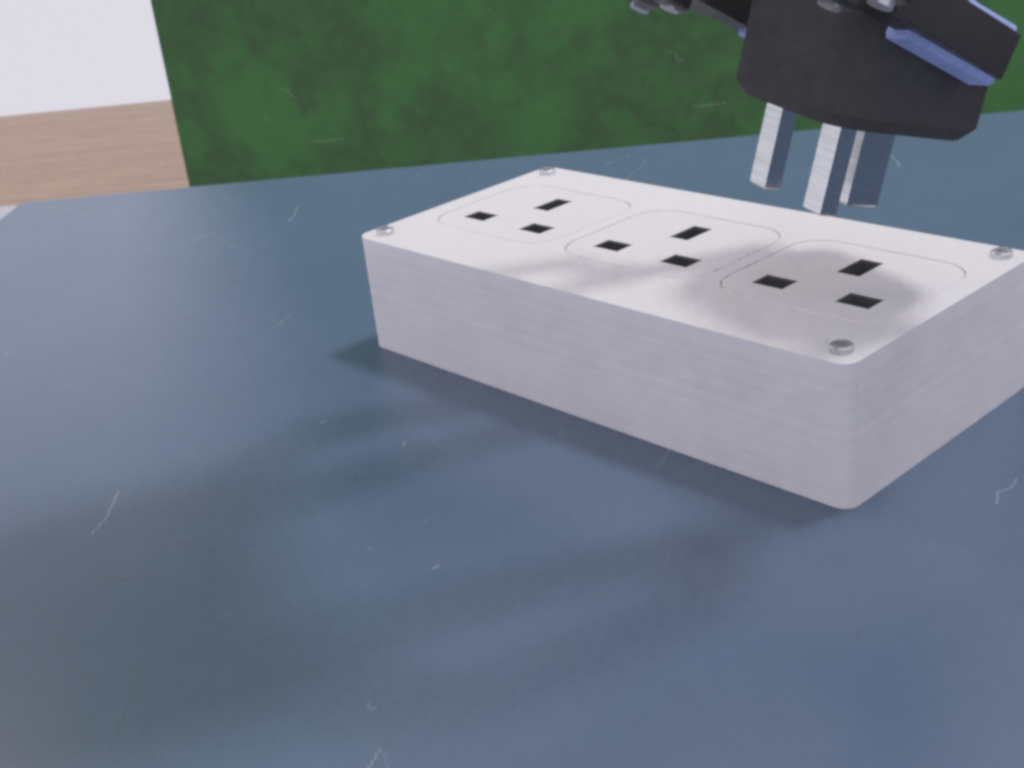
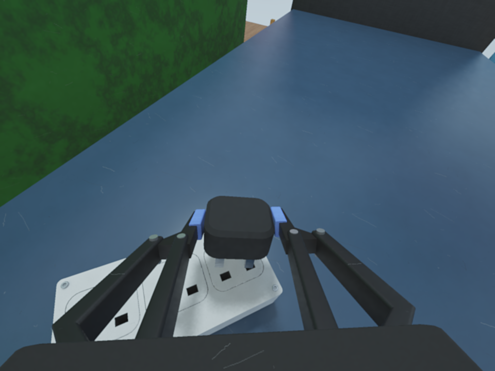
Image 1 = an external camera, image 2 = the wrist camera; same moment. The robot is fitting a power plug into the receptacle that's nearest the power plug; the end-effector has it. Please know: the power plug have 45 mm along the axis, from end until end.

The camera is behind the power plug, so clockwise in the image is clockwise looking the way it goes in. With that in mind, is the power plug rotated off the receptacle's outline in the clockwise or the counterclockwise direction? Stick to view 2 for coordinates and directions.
It's rotated off in the clockwise direction.
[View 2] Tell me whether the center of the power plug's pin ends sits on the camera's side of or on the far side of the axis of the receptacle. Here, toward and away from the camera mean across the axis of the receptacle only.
Camera's side
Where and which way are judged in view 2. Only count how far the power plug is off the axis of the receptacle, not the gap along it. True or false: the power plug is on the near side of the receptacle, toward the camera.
True
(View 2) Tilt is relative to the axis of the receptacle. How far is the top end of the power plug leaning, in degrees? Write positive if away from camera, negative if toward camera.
+16°
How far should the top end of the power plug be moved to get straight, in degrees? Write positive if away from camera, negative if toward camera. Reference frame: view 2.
-16°
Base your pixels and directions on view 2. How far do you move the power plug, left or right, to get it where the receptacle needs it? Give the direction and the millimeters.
1 mm right
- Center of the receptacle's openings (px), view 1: (841, 277)
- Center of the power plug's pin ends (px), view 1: (827, 202)
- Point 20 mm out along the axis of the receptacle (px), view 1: (840, 191)
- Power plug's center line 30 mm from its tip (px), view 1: (862, 62)
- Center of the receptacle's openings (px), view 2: (233, 260)
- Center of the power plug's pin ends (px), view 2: (233, 255)
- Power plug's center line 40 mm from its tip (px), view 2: (239, 217)
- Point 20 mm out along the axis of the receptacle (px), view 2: (235, 250)
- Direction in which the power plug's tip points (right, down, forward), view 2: [-0.13, 0.83, 0.54]
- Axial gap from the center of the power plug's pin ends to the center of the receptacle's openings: 18 mm
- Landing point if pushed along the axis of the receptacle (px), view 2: (232, 263)
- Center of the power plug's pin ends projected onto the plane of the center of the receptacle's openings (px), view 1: (828, 278)
